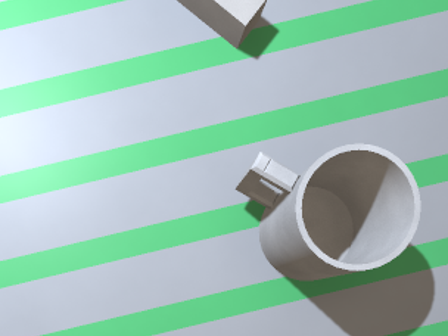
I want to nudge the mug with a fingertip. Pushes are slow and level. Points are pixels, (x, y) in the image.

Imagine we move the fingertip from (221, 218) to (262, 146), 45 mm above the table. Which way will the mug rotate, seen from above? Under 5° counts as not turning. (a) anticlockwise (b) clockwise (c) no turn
b

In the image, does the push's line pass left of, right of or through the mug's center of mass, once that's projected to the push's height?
Left of it

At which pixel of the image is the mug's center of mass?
(317, 218)

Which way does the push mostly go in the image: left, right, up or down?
up
